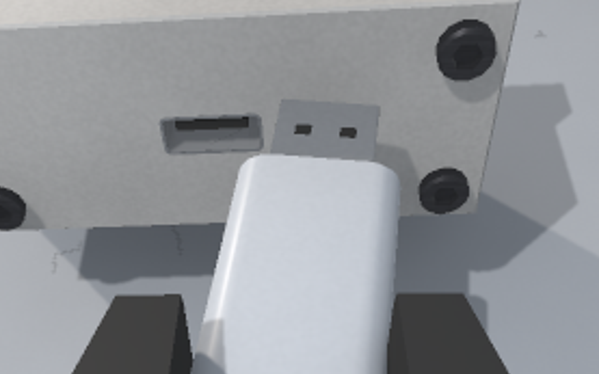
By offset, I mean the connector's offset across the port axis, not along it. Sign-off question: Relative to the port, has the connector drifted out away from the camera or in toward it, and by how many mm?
In toward the camera, 5.8 mm

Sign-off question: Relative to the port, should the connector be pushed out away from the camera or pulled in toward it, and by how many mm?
Out away from the camera, 5.8 mm

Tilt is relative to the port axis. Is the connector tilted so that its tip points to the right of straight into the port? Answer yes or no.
yes

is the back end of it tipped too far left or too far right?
left

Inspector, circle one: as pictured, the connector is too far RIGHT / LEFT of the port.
Right

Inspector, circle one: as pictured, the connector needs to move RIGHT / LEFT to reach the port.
Left
